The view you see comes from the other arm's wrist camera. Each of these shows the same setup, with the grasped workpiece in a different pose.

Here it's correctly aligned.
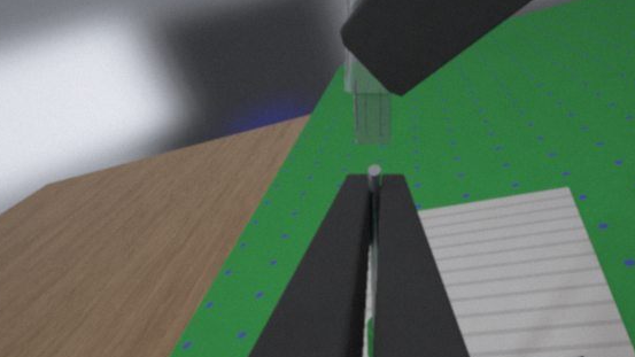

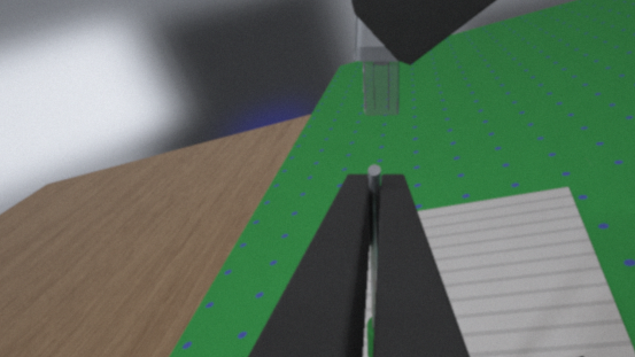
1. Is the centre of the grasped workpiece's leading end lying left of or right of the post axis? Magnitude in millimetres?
right, 1.7 mm

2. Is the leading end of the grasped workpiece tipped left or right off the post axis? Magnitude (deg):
0°

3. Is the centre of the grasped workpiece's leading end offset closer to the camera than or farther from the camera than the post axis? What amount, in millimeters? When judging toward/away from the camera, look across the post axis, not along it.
farther, 4.7 mm

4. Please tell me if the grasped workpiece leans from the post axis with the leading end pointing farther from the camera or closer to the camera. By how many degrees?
closer, 1°
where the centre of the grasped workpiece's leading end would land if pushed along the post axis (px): [382, 160]

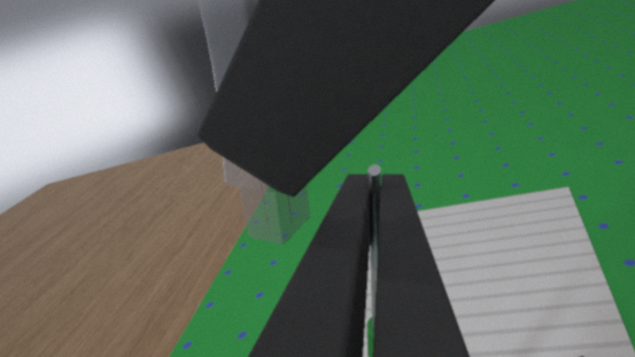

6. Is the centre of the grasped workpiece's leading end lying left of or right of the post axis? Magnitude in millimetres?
left, 18.7 mm

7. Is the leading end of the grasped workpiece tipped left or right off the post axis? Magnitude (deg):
0°

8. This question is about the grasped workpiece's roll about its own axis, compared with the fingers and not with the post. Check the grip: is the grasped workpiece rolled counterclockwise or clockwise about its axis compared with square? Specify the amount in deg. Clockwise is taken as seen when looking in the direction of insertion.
clockwise, 20°

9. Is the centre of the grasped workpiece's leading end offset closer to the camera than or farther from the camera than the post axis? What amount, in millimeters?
closer, 20.3 mm

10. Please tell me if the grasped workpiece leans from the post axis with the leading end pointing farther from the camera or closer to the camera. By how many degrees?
0°
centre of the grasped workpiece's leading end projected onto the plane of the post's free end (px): [280, 229]

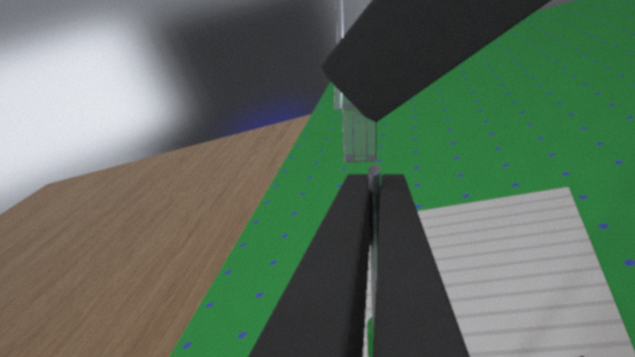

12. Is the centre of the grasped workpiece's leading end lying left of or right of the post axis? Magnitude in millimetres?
left, 3.0 mm

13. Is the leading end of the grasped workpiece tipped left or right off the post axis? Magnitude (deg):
left, 1°

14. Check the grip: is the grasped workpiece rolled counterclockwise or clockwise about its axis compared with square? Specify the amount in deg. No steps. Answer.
counterclockwise, 10°

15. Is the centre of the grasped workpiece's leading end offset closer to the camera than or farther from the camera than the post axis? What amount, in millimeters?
farther, 3.2 mm

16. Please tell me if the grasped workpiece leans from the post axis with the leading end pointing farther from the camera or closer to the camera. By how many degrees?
closer, 15°
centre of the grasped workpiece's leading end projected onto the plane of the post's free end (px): [360, 163]
